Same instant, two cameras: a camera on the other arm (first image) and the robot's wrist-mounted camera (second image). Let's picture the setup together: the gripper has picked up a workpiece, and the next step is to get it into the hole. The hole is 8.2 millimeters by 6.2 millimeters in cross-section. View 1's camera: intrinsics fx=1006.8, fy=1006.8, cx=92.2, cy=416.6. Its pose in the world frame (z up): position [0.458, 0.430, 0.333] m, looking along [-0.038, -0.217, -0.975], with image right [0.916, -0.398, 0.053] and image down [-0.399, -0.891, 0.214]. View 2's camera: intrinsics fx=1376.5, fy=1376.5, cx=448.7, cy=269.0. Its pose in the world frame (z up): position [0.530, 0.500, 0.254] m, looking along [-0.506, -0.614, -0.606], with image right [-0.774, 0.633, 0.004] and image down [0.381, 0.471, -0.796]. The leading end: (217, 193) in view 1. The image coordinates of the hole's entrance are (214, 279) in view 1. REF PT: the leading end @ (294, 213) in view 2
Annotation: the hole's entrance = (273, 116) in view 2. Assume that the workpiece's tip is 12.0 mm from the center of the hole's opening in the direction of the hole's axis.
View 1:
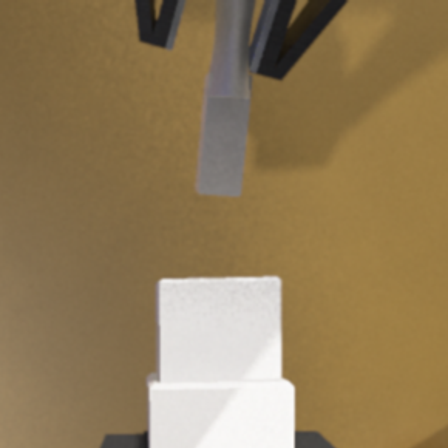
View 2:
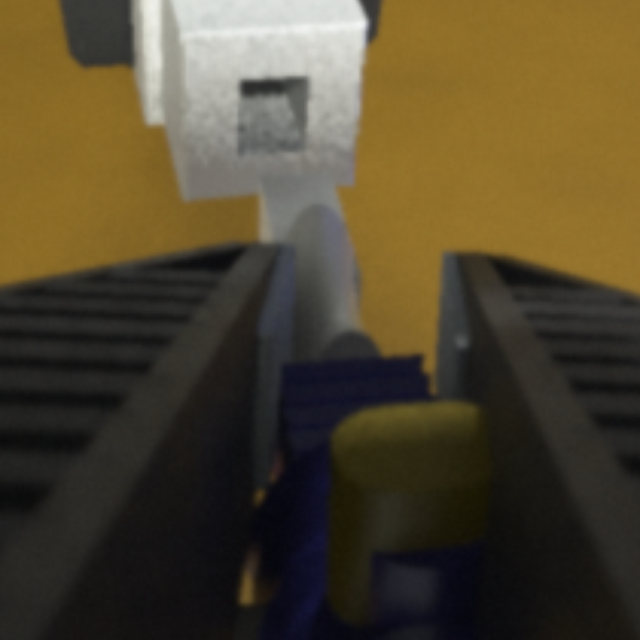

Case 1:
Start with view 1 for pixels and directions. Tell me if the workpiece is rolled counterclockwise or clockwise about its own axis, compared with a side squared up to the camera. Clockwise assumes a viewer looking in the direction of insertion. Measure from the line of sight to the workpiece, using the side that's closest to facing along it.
counterclockwise
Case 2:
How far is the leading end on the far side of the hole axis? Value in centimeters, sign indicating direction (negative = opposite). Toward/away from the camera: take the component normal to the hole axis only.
0.1
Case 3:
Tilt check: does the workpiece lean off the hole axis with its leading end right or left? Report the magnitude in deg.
5.8° left
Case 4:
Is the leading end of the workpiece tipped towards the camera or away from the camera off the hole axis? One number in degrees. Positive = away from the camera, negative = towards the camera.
8.3
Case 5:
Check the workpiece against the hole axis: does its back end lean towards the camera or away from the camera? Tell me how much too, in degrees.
8.3° towards
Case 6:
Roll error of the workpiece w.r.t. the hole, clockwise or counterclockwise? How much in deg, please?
0.2° counterclockwise
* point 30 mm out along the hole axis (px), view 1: (213, 60)
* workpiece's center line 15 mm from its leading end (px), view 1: (227, 81)
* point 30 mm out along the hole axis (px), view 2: (353, 354)
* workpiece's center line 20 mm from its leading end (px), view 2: (328, 357)
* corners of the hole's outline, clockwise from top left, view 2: (238, 80), (310, 75), (305, 151), (237, 156)
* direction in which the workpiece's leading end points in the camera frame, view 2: [-0.21, -0.54, 0.81]
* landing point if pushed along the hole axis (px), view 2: (266, 127)
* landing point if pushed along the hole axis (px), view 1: (217, 279)
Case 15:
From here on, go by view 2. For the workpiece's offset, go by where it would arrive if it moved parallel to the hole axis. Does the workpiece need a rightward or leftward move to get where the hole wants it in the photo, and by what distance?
Rightward, 1 mm
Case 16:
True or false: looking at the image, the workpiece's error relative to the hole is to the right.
False
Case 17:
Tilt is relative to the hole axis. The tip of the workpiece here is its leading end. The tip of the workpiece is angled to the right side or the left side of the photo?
It is angled to the right side.
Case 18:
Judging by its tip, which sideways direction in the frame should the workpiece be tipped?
Left
